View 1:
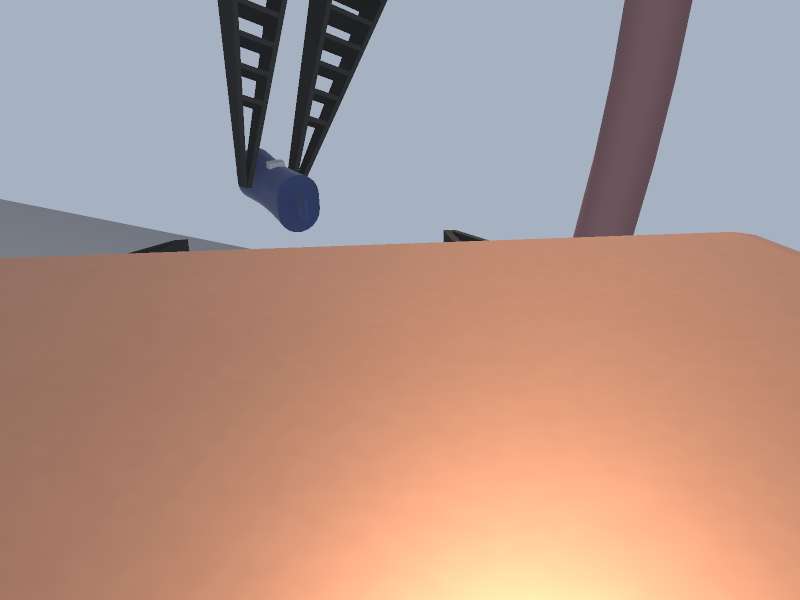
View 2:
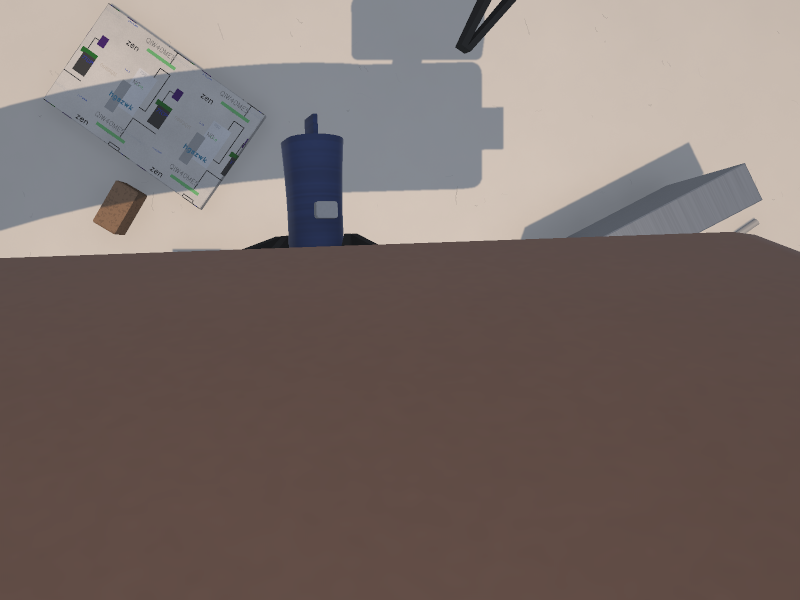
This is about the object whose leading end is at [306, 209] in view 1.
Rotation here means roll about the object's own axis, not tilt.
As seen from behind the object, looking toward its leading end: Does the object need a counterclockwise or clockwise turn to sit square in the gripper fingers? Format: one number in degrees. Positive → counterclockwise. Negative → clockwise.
23
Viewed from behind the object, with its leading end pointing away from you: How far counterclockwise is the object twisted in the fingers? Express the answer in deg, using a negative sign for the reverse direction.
-23
